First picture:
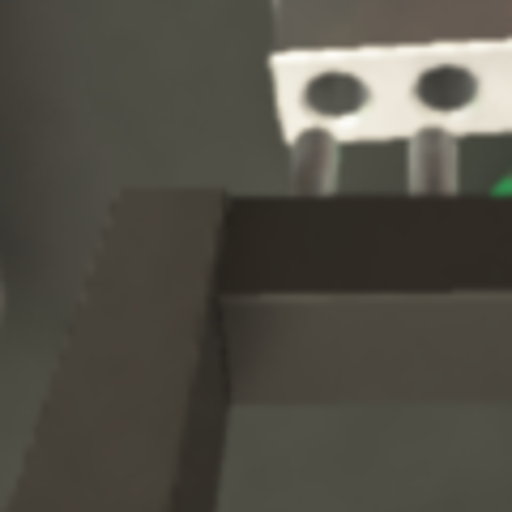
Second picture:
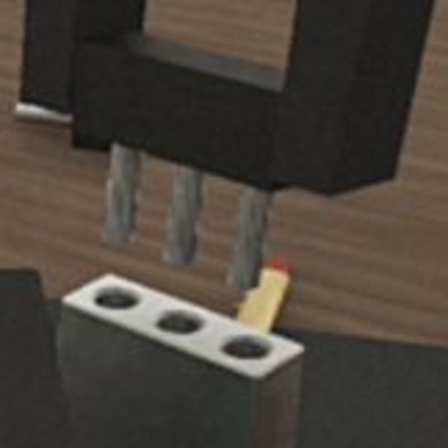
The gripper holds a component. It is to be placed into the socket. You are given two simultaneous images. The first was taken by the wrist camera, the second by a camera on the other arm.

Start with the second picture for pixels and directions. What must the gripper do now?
Tilt the component's rear end 3.7 deg to the left and 6.6 deg toward the viewer, pivoting on its leading end. Turn it 2.7 deg anticlockwise, as seen from its rear end. Move the component 2.1 mm toward the viewer. Then guide it straight in.
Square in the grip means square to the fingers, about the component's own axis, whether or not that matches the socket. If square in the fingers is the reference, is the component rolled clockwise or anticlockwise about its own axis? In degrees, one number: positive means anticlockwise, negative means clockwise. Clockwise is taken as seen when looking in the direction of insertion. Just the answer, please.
0.0
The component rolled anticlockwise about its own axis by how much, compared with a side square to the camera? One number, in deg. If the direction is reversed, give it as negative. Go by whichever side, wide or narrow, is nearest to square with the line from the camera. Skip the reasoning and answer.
-35.4
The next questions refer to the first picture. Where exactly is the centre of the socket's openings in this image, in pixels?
[447, 93]
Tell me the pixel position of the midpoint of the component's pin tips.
[432, 143]
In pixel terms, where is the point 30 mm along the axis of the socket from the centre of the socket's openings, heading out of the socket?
[457, 303]
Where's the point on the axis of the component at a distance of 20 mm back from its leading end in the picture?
[434, 269]
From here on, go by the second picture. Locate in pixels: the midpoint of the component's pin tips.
[178, 260]
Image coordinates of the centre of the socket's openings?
[178, 321]
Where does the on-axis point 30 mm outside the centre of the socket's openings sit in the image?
[190, 138]
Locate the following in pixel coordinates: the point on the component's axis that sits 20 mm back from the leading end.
[195, 133]
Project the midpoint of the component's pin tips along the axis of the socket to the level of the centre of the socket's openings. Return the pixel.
[174, 315]
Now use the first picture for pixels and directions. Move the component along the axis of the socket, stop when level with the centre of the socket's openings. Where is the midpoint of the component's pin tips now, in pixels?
[430, 84]
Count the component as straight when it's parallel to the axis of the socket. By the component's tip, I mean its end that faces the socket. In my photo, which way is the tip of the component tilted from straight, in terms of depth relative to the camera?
Away from the camera
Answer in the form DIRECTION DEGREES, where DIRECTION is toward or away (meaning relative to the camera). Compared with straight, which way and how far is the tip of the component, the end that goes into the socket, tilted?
away 7.5
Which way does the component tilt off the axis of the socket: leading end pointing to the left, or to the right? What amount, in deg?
right, 0.8 deg
